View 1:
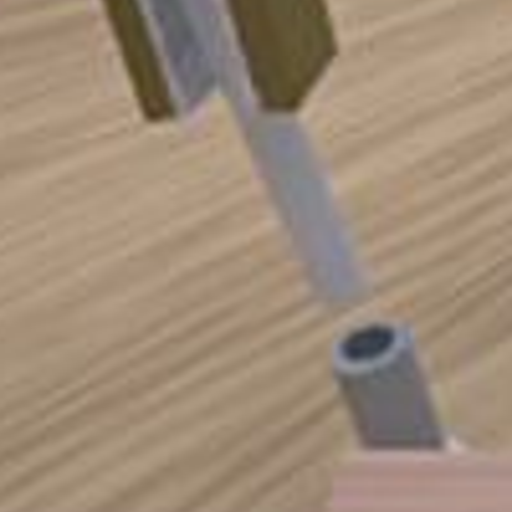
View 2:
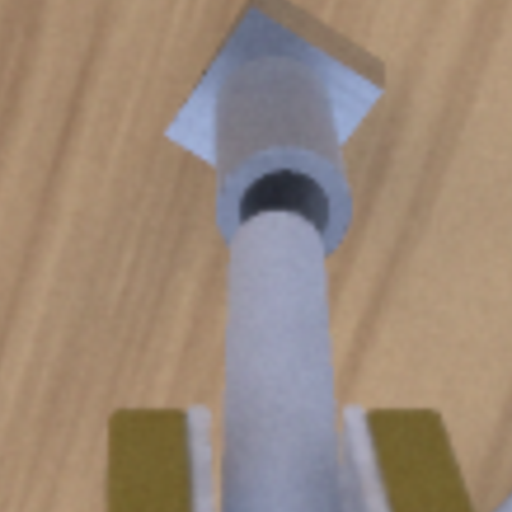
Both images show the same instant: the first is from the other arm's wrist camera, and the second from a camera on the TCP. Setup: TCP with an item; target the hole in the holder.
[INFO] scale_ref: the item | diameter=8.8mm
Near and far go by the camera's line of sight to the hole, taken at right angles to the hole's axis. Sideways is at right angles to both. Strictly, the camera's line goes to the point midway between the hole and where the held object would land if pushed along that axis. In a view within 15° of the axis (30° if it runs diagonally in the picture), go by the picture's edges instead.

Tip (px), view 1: (342, 289)
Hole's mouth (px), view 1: (367, 343)
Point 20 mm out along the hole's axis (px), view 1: (331, 243)
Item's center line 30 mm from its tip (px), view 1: (275, 135)
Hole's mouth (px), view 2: (284, 212)
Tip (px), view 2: (276, 253)
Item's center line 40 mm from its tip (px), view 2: (280, 511)
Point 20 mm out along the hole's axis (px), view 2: (294, 303)
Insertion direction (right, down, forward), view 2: [0.04, -0.50, 0.87]
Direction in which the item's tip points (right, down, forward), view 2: [0.07, -0.53, 0.84]
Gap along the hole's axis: 0.011 m
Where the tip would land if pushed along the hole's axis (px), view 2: (272, 208)
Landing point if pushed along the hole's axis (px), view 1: (361, 341)

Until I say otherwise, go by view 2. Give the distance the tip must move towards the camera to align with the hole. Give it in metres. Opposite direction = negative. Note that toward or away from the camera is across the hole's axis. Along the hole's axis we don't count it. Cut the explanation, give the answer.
-0.001

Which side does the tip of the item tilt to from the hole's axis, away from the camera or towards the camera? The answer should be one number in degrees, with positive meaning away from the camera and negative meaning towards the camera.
-2

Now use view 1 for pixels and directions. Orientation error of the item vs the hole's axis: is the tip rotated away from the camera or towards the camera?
Away

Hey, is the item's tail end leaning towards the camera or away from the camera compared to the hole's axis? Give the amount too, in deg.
Towards, 2°
